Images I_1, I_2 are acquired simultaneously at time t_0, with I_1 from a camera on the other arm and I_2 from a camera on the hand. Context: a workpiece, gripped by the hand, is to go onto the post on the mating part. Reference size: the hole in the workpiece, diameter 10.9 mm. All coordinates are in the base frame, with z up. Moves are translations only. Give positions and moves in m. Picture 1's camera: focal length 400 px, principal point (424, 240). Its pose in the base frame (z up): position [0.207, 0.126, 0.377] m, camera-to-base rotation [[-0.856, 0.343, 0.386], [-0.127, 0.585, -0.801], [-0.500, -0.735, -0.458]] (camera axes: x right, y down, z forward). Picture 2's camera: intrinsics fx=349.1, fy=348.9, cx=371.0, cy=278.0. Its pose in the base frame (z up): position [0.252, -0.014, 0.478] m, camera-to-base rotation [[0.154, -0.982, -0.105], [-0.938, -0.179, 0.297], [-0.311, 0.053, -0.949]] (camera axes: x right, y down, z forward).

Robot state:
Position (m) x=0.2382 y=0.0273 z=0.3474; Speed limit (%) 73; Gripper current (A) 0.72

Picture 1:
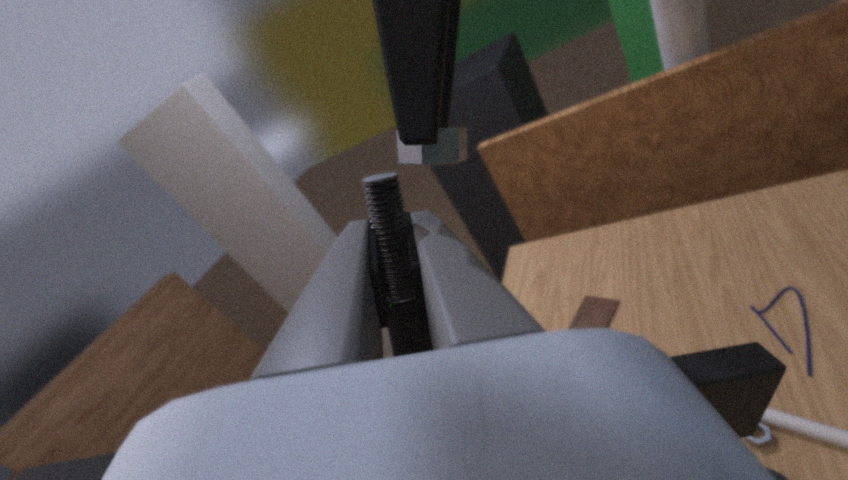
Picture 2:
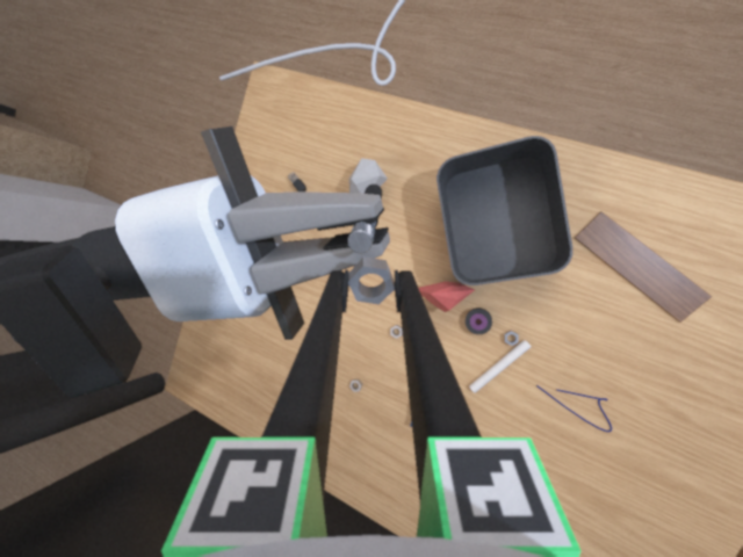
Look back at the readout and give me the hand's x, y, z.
x=0.2382 y=0.0273 z=0.3474
